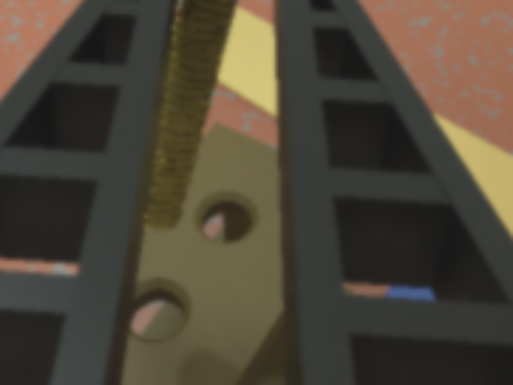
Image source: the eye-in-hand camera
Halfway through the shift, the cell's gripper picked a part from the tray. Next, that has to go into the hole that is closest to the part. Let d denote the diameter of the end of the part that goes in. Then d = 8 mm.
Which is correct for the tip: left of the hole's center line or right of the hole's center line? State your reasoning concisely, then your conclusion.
Tip at (156, 213), hole at (156, 309)
Gap along the axis ≈ 22.6 mm
Pushed straight in, it lands at (167, 299)
Its miss has a component of 12.8 px right
Scale that way ≈ 5.93 px/mm
Offset = 12.8 / 5.93 = 2.2 mm
So: right
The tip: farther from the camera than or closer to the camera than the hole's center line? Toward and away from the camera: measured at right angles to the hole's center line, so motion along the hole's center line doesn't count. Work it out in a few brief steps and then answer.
Tip at (156, 213), hole at (156, 309)
Gap along the axis ≈ 22.6 mm
Pushed straight in, it lands at (167, 299)
Its miss has a component of 7.3 px farther from the camera
Scale that way ≈ 5.31 px/mm
Offset = 7.3 / 5.31 = 1.4 mm
So: farther
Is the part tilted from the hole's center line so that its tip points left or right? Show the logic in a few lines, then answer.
Tip at (156, 213)
30 mm back along its center line: (196, 52)
If it were straight, that would be at (136, 71)
The difference has a component of 63.0 px right
At about 7.18 px/mm, that's 63.0 / 7.18 = 8.8 mm
Its upper end leans asin(8.8 / 30) = 17° that way, so its tip points left
So: left
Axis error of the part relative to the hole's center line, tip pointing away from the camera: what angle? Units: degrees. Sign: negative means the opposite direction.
-7
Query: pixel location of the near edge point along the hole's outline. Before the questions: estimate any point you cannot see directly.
(159, 334)
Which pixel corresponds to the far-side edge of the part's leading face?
(152, 196)
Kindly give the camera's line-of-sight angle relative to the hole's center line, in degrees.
33°
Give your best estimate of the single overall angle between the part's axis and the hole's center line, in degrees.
18°
